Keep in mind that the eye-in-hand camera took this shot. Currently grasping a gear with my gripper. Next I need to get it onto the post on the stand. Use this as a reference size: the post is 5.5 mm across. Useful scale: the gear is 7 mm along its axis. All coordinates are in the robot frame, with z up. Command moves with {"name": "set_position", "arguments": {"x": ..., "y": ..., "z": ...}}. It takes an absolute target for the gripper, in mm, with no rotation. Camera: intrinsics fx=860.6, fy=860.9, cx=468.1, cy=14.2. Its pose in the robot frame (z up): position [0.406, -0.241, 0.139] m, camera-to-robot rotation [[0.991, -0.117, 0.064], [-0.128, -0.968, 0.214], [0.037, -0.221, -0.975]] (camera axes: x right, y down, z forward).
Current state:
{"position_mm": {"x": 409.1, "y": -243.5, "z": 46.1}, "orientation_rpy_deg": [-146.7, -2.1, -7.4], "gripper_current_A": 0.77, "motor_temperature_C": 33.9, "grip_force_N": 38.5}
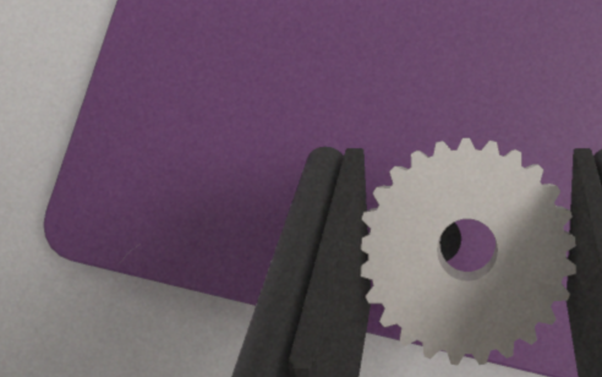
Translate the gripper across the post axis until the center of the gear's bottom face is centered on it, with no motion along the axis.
{"name": "set_position", "arguments": {"x": 406.1, "y": -243.0, "z": 46.1}}
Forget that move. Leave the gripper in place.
{"name": "set_position", "arguments": {"x": 409.1, "y": -243.5, "z": 46.1}}
